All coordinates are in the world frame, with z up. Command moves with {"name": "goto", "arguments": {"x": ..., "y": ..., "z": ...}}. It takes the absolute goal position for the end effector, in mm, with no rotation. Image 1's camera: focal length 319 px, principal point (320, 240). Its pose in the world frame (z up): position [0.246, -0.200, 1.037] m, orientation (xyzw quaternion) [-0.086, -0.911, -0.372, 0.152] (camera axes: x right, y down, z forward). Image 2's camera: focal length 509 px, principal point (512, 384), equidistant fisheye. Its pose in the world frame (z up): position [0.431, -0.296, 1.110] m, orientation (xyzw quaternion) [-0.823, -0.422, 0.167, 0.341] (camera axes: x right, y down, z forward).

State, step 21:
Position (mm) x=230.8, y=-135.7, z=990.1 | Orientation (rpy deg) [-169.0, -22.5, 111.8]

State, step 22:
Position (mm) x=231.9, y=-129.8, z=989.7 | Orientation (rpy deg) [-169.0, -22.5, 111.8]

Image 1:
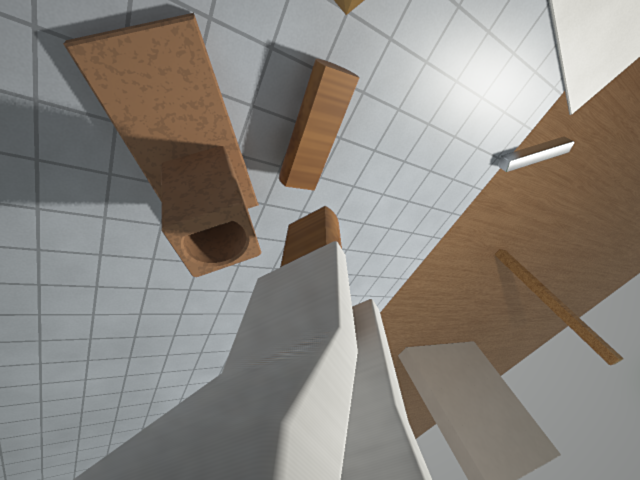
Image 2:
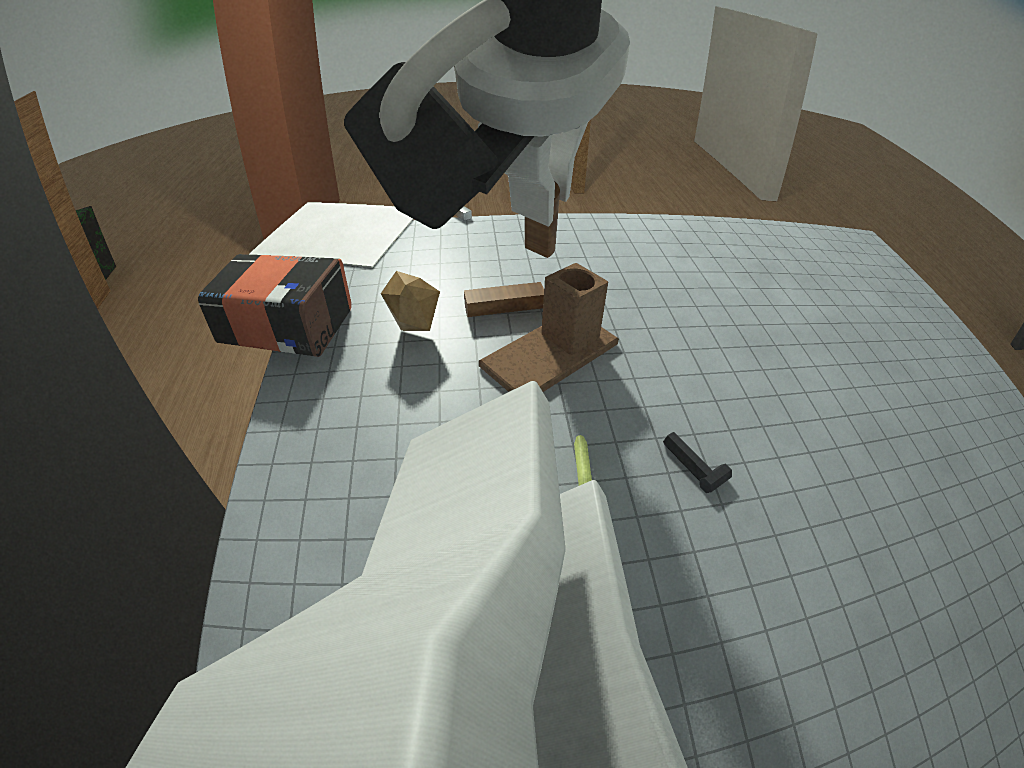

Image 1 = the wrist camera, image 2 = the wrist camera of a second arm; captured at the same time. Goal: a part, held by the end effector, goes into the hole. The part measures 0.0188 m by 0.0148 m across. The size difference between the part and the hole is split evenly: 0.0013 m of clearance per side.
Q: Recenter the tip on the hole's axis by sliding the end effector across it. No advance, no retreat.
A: {"name": "goto", "arguments": {"x": 266.9, "y": -130.4, "z": 989.7}}
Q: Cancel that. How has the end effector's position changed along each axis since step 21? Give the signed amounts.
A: x=1.1, y=5.9, z=-0.4
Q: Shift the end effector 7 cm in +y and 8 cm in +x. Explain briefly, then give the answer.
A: Now at x=231.9, y=-129.8, z=989.7
Move by x=80.0, y=70.0, z=0.0
x: 231.9 + 80.0 = 311.9
y: -129.8 + 70.0 = -59.8
z: 989.7 + 0.0 = 989.7
So: {"name": "goto", "arguments": {"x": 311.9, "y": -59.8, "z": 989.7}}
